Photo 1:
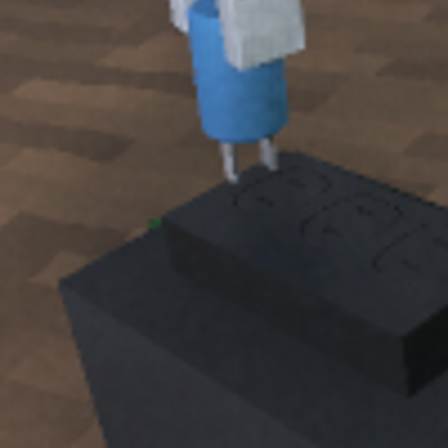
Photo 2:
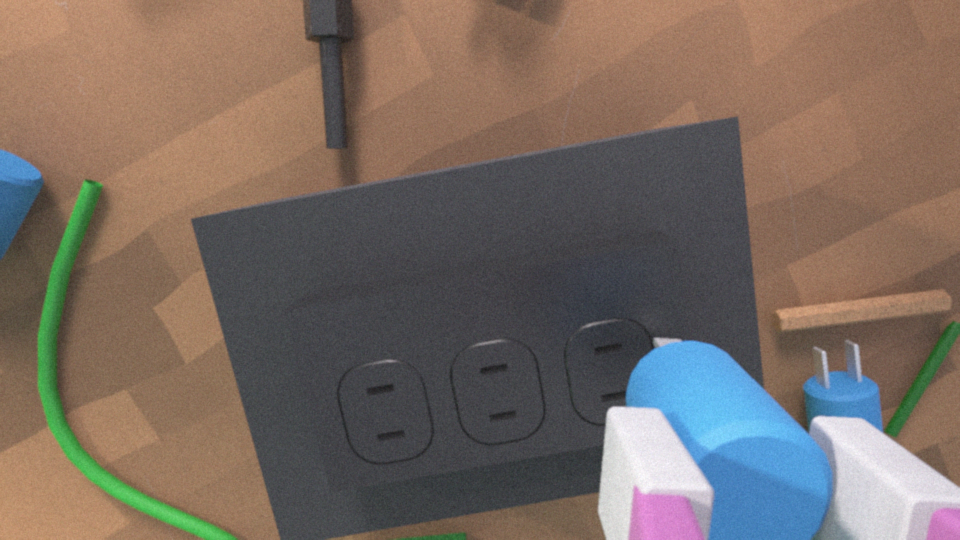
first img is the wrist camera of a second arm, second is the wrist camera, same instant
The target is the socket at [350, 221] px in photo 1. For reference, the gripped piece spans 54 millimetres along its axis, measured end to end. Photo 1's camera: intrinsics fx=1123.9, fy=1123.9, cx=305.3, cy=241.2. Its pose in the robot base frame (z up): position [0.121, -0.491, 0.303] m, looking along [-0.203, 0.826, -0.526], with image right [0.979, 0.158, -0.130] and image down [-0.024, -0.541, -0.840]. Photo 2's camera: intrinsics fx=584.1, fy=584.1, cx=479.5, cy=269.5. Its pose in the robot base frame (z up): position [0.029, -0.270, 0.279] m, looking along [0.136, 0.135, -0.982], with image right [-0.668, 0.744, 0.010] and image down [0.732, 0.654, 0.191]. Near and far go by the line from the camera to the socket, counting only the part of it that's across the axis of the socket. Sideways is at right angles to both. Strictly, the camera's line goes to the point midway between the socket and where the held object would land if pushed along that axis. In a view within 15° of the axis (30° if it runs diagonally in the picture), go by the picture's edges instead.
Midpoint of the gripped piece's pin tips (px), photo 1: (251, 172)
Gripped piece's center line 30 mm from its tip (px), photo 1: (241, 82)
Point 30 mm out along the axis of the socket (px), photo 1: (338, 125)
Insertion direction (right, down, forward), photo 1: [0.13, 0.84, 0.53]
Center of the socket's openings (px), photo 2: (498, 393)
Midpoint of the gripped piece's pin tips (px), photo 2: (663, 365)
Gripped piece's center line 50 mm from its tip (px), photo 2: (743, 484)
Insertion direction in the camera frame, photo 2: [-0.01, -0.19, 0.98]
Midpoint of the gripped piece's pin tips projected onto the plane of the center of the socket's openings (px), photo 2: (659, 360)
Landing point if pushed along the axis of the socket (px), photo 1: (253, 182)
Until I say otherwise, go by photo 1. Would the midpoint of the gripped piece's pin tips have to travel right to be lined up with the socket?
Yes
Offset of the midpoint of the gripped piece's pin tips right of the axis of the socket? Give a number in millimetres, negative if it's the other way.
-26
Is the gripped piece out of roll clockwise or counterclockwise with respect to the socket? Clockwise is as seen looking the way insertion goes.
Clockwise
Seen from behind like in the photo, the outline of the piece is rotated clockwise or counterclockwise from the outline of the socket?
clockwise
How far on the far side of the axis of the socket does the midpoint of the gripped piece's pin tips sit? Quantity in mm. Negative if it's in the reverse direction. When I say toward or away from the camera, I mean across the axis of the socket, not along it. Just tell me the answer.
31
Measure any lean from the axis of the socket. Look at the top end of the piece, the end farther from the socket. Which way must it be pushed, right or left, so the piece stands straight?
Left
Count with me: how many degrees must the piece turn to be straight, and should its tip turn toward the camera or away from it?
2 degrees, toward the camera.
